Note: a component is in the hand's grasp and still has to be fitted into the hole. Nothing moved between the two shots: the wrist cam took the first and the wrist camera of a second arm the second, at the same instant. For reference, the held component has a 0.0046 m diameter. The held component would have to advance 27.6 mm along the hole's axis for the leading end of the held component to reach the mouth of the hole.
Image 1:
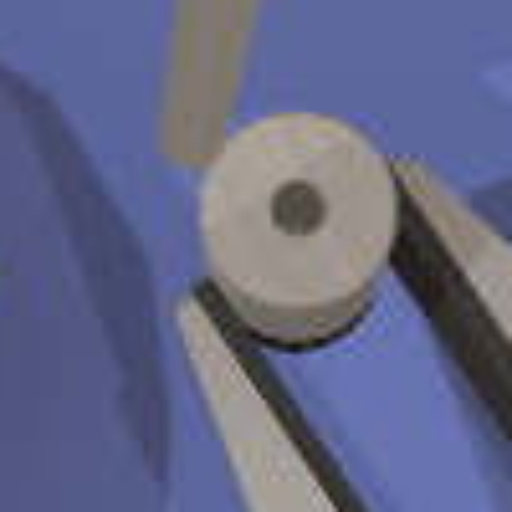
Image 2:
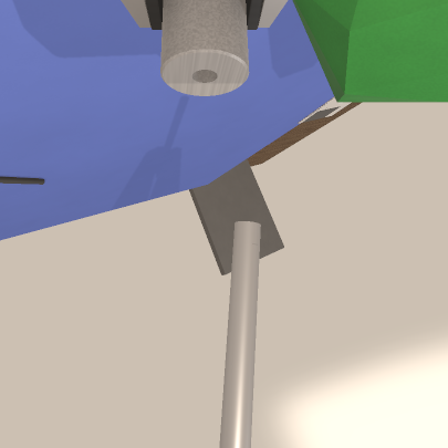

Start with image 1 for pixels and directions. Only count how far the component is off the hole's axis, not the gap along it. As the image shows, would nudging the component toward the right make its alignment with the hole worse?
No
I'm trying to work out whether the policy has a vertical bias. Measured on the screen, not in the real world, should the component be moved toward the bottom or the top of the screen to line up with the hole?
Top
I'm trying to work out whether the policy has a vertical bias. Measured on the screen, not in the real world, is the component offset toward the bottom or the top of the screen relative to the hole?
Bottom
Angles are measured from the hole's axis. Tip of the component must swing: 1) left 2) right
2
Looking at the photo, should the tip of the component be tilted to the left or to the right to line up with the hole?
To the right.
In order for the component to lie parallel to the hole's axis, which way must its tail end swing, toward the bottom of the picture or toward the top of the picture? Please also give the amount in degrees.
Down, 1.7°
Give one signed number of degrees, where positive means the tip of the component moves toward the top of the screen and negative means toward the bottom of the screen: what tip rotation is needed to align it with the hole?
1.7
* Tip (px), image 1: (191, 137)
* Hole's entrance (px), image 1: (298, 208)
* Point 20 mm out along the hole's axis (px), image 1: (303, 146)
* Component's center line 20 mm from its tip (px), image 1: (211, 36)
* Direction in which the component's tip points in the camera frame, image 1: [-0.12, 0.07, 0.99]
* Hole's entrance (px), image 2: (204, 76)
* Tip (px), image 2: (247, 224)
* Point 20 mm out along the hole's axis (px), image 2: (205, 177)
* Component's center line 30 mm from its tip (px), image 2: (236, 425)
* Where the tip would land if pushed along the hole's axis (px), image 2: (242, 84)
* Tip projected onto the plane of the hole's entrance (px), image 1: (204, 224)
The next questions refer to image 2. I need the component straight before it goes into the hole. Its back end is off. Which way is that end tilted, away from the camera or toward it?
Toward the camera.
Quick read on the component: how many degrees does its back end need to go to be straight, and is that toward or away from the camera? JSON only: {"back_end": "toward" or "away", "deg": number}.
{"back_end": "away", "deg": 2.0}
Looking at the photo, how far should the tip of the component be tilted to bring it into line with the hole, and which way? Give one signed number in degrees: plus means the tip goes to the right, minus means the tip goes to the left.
-5.6°
